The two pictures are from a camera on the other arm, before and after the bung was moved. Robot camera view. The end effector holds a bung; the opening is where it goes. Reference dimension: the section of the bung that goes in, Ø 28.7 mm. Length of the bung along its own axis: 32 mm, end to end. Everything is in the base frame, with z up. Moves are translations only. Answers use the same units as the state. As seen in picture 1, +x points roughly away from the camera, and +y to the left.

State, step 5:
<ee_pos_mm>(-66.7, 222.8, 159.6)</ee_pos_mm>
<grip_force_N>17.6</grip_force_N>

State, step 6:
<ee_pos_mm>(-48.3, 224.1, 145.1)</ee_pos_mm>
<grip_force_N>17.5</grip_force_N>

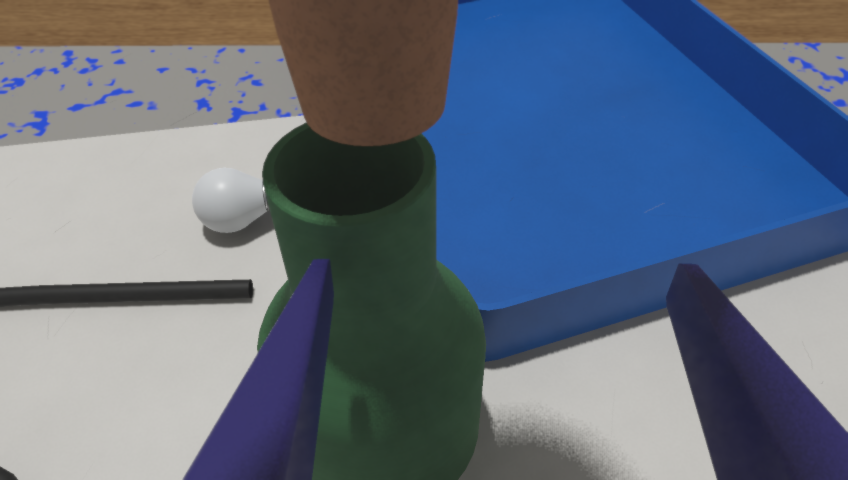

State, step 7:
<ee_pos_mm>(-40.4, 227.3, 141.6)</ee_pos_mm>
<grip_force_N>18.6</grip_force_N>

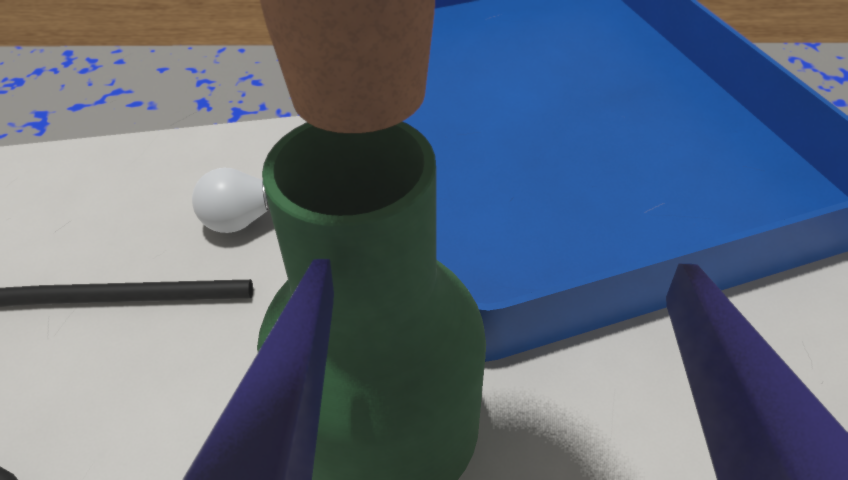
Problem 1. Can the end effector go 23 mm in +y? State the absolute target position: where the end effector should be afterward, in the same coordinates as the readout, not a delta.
(-40.4, 250.3, 141.6)
